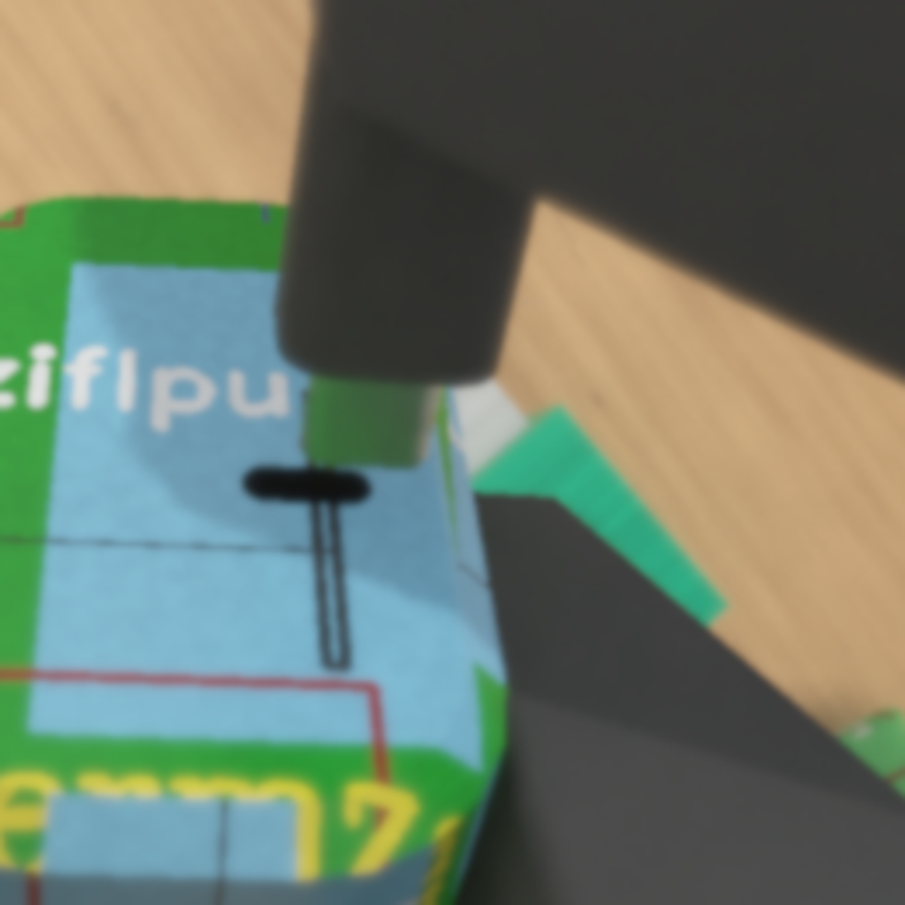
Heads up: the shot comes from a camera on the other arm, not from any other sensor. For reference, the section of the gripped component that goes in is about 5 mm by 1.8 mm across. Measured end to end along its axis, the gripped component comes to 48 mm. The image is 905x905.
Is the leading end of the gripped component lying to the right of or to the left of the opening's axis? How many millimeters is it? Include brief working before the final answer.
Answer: Tip at (362, 453), opening at (306, 485)
Gap along the axis ≈ 1.9 mm
Pushed straight in, it lands at (356, 487)
Its miss has a component of 49.1 px to the right
Scale that way ≈ 25.26 px/mm
Offset = 49.1 / 25.26 = 1.9 mm
=> 1.9 mm right

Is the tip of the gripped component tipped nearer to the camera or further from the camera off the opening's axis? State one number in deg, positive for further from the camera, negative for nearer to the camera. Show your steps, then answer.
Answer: If it were straight, the gripped component would be seen about 45° from end-on
It's seen about 53° from end-on
Its back end leans 53 - 45 = 8° further from the camera, so its tip points nearer to the camera
=> -8

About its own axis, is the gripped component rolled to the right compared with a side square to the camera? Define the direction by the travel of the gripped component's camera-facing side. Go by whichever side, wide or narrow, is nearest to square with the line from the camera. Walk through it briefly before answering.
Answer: Across its tip, its midline runs from (298, 449) to (425, 457)
Square to the camera, that would run from (299, 441) to (425, 465)
So it's rolled about 12° to the right
=> Yes

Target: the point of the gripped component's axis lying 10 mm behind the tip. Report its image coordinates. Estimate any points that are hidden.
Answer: (403, 230)

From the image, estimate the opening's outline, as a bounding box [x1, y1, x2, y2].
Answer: [241, 465, 372, 505]

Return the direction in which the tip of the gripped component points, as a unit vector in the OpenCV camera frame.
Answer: [-0.09, 0.82, 0.57]

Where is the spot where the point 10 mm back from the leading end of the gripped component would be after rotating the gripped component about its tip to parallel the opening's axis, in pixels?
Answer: (397, 252)
